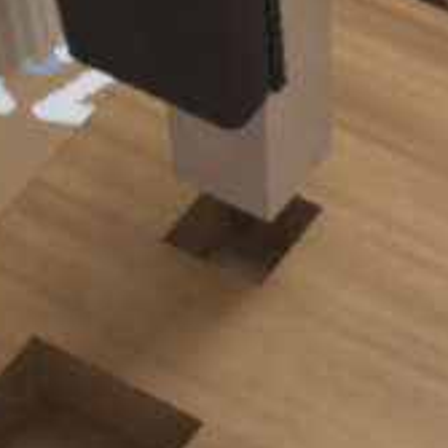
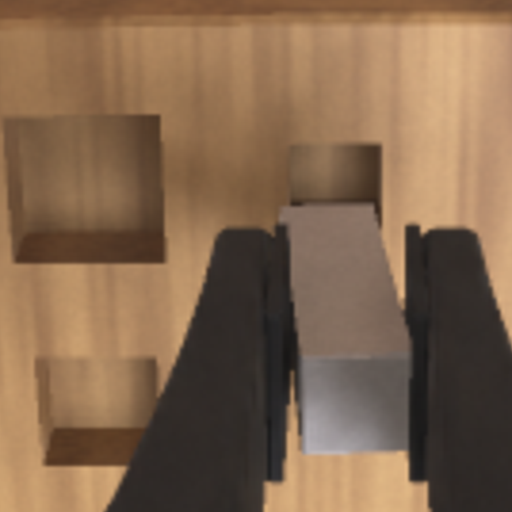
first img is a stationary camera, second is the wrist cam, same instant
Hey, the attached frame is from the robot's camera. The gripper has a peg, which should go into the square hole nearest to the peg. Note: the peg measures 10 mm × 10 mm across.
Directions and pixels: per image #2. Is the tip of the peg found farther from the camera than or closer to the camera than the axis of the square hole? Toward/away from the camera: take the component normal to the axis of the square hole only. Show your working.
Image #2: tip at [326, 246], square hole at [335, 188]
Image #1: tip at [253, 166], square hole at [242, 224]
Let g be the gap along the axis, d the offset away from image #2's camera, and s the offset to the right in image #2
s ≈ -1.3 mm
In image #2 it looks 6.3 mm out along the axis: 0.35 g + 0.94 d + 0.01 s = 6.3
In image #1 it looks 4.9 mm out along the axis: 0.63 g - 0.45 d + 0.63 s = 4.9
Solving: g = 11.0 mm, d = 2.6 mm
Final answer: farther
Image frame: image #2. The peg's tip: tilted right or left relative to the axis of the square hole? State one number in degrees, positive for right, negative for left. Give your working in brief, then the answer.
Tip at [326, 246]
30 mm back along its center line: [349, 363]
If it were straight, that would be at [330, 367]
The difference has a component of 18.9 px right
At about 10.65 px/mm, that's 18.9 / 10.65 = 1.8 mm
Its tail end leans asin(1.8 / 30) = 3° that way, so its tip points left
Final answer: -3
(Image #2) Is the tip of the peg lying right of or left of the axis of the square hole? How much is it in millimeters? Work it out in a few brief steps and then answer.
Tip at [326, 246], square hole at [335, 188]
Gap along the axis ≈ 11.1 mm
Pushed straight in, it lands at [325, 210]
Its miss has a component of 11.1 px left
Scale that way ≈ 8.63 px/mm
Offset = 11.1 / 8.63 = 1.3 mm
Final answer: left, 1.3 mm
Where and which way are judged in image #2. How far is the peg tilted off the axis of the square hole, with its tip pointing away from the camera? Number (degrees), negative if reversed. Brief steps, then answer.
Tip at [326, 246]
30 mm back along its center line: [349, 363]
If it were straight, that would be at [330, 367]
The difference has a component of 2.3 px closer to the camera
At about 9.54 px/mm, that's 2.3 / 9.54 = 0.2 mm
Its tail end leans asin(0.2 / 30) = 0° that way
Final answer: 0
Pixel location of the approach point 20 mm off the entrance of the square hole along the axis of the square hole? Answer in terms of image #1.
[228, 76]
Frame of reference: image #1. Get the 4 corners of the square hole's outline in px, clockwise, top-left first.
[225, 161], [324, 207], [259, 288], [160, 240]
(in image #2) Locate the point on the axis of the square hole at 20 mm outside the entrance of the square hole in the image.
[338, 254]
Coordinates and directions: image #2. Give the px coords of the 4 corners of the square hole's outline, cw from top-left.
[288, 144], [382, 143], [382, 231], [289, 232]
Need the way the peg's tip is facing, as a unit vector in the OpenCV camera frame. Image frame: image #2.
[-0.05, -0.35, 0.93]
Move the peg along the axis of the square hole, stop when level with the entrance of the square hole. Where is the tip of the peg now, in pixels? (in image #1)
[260, 244]
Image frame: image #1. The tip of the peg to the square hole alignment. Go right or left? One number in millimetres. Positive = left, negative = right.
1.5
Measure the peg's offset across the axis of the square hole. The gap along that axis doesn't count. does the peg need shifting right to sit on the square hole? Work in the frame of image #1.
no
